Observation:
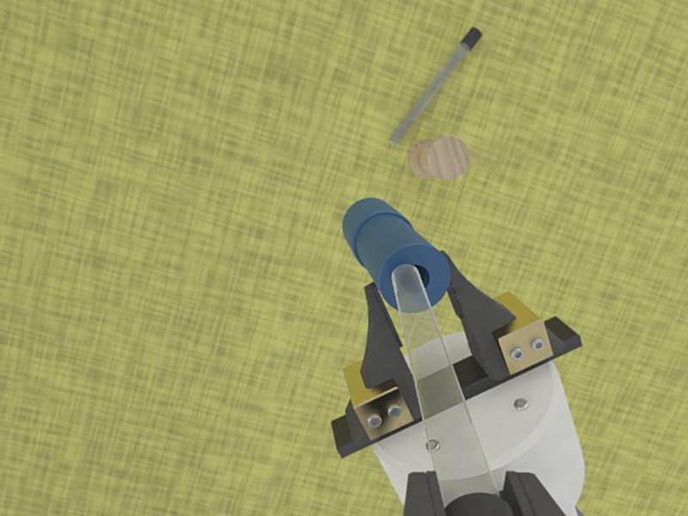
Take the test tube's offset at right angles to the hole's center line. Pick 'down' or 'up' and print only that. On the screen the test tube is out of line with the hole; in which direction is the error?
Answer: up

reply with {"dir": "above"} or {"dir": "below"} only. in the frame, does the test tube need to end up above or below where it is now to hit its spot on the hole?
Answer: {"dir": "below"}

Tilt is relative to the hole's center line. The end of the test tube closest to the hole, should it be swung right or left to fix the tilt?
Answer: It should be swung left.

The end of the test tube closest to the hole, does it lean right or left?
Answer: It leans right.

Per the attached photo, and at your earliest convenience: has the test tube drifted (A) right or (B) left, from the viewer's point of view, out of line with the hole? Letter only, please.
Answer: B

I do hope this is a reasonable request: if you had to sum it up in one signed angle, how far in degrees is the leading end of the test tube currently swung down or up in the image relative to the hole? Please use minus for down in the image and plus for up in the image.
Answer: +5°

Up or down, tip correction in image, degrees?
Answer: Down 5°

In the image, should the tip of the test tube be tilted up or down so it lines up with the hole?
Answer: down
